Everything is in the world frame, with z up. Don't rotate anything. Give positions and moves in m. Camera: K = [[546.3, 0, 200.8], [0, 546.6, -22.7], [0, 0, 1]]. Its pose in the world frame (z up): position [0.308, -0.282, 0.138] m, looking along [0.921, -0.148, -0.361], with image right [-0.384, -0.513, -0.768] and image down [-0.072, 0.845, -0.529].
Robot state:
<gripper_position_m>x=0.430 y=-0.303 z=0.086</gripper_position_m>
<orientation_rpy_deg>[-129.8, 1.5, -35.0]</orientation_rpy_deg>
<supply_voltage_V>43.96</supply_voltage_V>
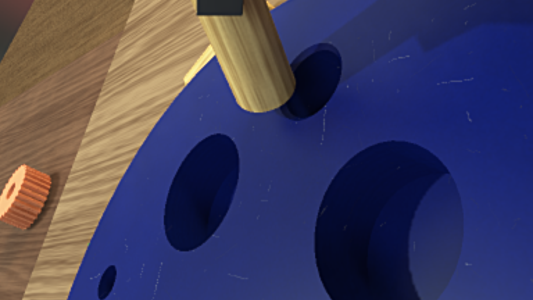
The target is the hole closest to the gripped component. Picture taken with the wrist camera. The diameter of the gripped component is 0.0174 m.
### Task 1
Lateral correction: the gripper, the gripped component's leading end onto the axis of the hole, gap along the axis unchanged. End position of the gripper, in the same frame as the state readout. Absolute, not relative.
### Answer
x=0.421 y=-0.311 z=0.086

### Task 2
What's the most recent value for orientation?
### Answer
[-129.8, 1.5, -35.0]
